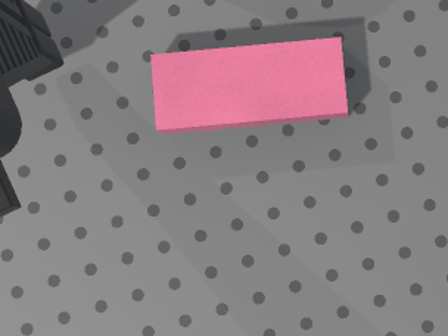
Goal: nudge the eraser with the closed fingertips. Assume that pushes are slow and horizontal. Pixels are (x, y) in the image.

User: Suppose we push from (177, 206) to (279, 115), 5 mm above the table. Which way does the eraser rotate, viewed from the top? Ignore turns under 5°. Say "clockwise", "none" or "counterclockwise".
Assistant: counterclockwise
